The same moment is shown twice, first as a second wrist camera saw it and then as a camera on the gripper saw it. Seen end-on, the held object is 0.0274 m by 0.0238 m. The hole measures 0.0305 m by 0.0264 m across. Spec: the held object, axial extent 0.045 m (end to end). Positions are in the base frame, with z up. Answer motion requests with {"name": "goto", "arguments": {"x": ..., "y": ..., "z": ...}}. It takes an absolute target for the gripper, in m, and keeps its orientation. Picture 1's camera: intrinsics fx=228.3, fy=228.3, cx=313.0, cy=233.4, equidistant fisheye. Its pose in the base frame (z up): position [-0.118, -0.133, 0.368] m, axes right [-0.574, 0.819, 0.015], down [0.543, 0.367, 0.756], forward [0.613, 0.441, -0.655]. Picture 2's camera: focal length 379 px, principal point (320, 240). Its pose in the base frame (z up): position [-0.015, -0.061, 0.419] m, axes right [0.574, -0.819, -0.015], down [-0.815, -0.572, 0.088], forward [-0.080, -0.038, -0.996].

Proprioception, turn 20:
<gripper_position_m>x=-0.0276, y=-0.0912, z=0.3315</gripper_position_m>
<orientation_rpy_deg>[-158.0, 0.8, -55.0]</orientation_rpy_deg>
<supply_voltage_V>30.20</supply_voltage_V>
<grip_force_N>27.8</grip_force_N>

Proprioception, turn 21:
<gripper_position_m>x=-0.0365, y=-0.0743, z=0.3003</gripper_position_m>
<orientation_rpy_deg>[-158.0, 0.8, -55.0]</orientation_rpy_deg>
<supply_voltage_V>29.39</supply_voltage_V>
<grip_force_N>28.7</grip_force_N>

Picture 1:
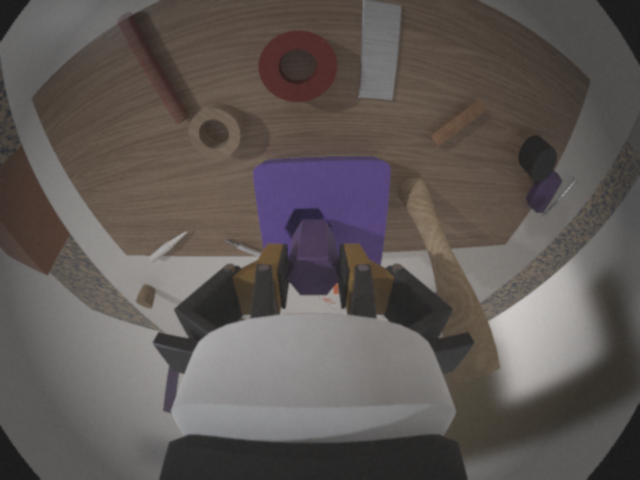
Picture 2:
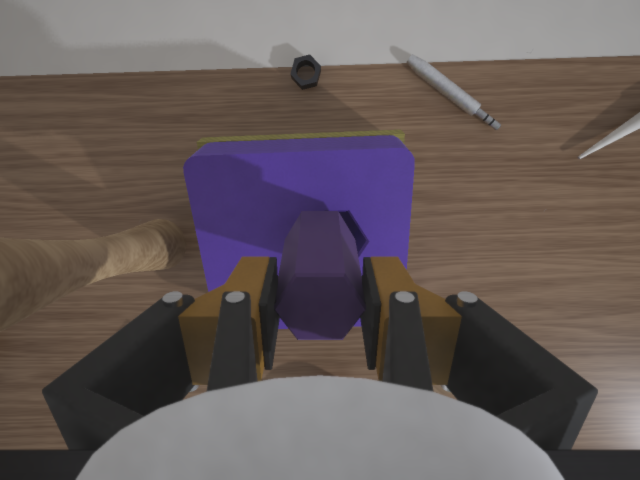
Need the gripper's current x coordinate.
-0.0365

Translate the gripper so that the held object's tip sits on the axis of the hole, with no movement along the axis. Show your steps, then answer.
Now at x=-0.0365, y=-0.0743, z=0.3003
Move by x=-0.0008, y=-0.0051, z=-0.0015
x: -0.0365 - 0.0008 = -0.0373
y: -0.0743 - 0.0051 = -0.0794
z: 0.3003 - 0.0015 = 0.2988
=> {"name": "goto", "arguments": {"x": -0.0373, "y": -0.0794, "z": 0.2988}}
